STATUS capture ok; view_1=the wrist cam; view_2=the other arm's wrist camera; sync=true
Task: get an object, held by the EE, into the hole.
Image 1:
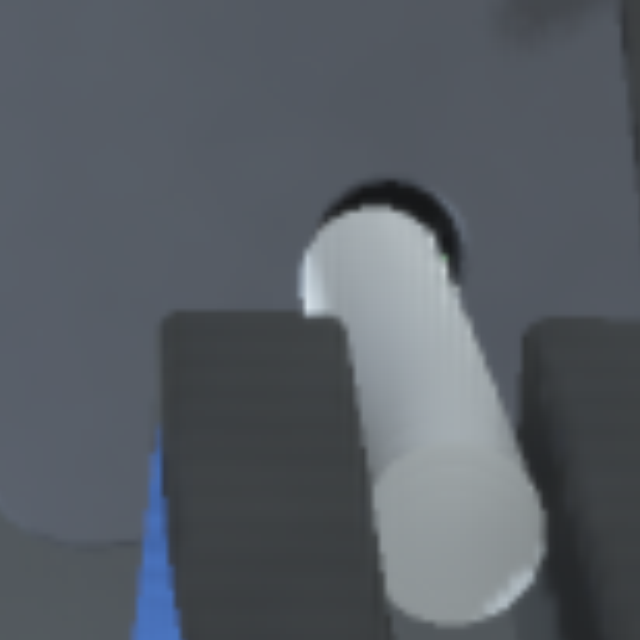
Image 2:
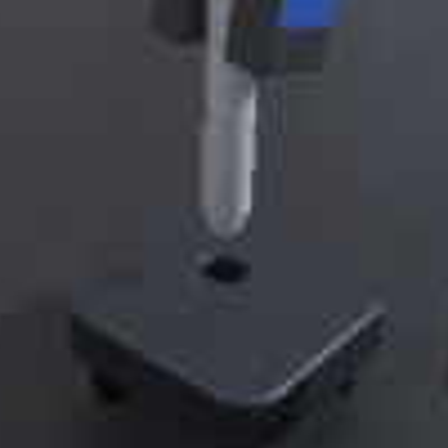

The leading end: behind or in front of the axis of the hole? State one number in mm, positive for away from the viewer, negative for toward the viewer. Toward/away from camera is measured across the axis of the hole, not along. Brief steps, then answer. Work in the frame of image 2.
Image 2: leading end at [225, 231], hole at [224, 268]
Image 1: leading end at [366, 257], hole at [390, 254]
Let g be the gap along the axis, d the offset away from image 2's camera, and s the offset to the right in image 2
s ≈ 0.0 mm
In image 2 it looks 4.8 mm out along the axis: 0.84 g + 0.55 d = 4.8
In image 1 it looks -0.2 mm out along the axis: 0.27 g + 0.88 d + 0.38 s = -0.2
Solving: g = 7.3 mm, d = -2.5 mm
=> -2.5
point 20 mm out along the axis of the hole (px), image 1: [435, 390]
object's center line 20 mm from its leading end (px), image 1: [411, 400]
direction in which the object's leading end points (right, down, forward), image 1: [-0.03, -0.03, 1.00]
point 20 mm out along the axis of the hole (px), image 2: [228, 137]
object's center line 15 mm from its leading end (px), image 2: [229, 129]
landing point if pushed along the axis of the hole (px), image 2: [223, 278]
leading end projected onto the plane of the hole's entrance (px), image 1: [352, 212]
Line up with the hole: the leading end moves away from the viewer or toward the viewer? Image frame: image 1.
away
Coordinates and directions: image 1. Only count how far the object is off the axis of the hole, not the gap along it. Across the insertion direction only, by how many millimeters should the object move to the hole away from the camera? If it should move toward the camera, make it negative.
+2.4 mm
